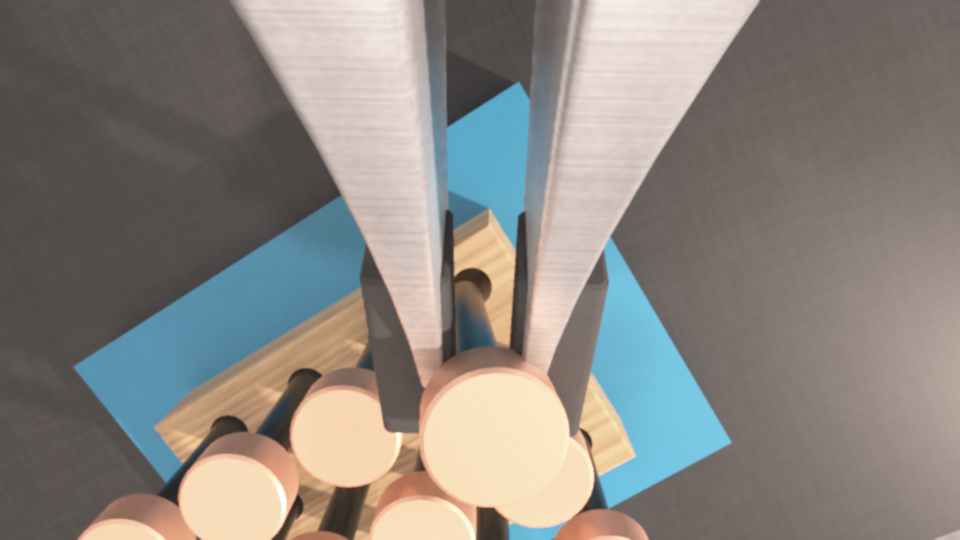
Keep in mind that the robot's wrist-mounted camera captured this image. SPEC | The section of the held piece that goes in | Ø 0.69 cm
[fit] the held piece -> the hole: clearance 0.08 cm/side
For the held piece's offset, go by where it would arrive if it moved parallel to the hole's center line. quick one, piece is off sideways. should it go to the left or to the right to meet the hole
to the right
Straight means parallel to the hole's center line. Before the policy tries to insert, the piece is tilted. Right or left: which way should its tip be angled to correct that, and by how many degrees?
Right, 5 degrees
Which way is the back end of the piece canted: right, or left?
It's canted right.
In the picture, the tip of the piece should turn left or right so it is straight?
right
